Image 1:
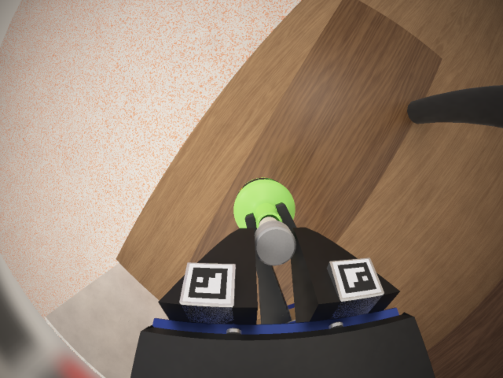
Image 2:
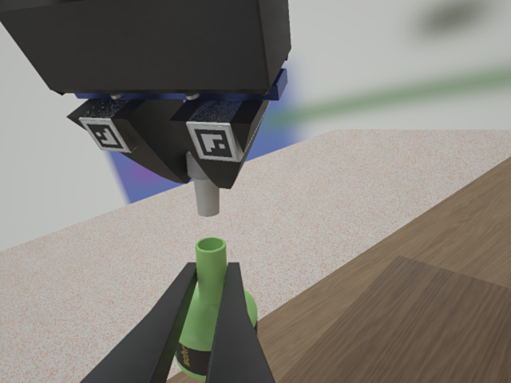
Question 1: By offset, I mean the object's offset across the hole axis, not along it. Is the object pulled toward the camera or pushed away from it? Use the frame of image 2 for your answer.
pushed

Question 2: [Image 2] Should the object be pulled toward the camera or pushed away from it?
pulled

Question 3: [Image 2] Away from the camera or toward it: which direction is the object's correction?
Toward the camera.
